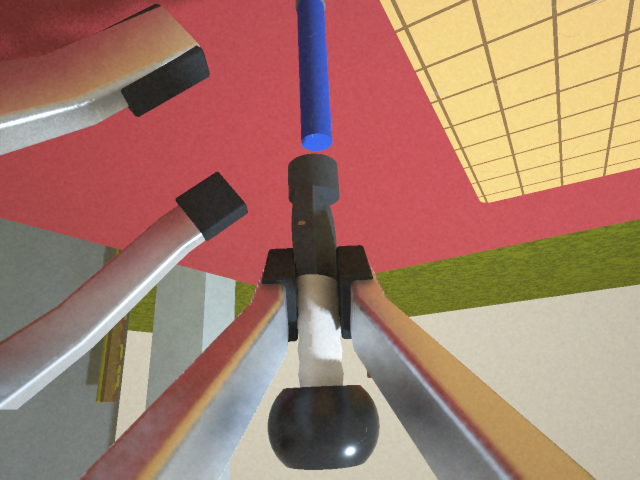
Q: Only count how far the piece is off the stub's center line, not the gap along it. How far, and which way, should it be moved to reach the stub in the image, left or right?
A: 1.7 mm right
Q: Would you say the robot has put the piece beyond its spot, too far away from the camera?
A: No
